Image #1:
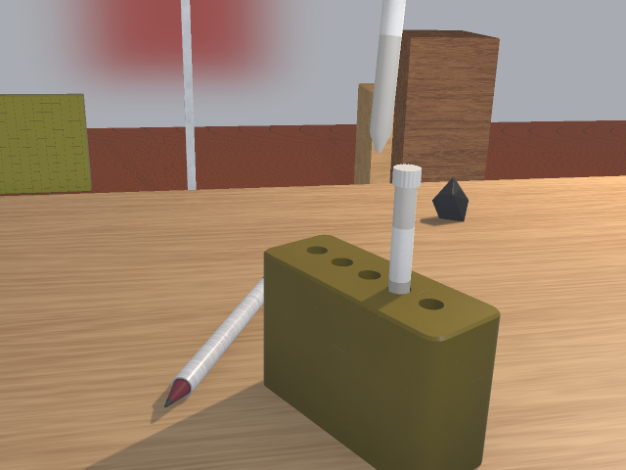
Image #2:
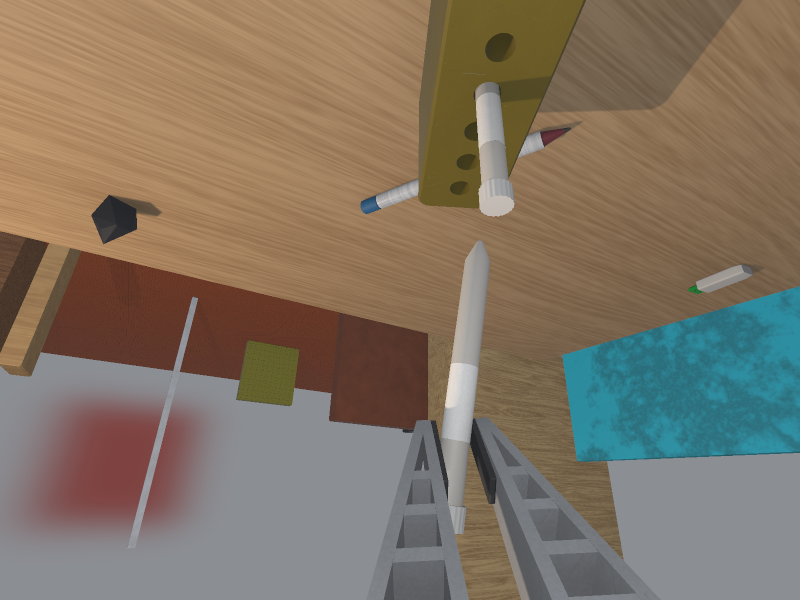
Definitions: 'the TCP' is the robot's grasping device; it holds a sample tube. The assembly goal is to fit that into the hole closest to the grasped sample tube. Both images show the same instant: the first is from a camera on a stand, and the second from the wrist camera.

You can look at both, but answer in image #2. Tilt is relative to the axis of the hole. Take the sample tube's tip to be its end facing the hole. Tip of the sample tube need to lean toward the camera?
No
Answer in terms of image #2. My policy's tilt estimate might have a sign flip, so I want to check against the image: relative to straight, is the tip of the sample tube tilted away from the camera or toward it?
The tip is tilted toward the camera.
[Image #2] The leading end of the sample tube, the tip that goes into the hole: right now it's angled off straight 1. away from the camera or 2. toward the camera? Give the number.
2
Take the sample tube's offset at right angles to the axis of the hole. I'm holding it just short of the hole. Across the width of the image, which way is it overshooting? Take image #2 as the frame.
To the left.
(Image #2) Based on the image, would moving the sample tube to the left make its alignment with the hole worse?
Yes
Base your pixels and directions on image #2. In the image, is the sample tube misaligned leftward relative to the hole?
Yes
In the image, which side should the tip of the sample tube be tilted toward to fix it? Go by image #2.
Left
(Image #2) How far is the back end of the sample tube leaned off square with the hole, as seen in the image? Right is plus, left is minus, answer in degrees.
-9°
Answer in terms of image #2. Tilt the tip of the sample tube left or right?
Left
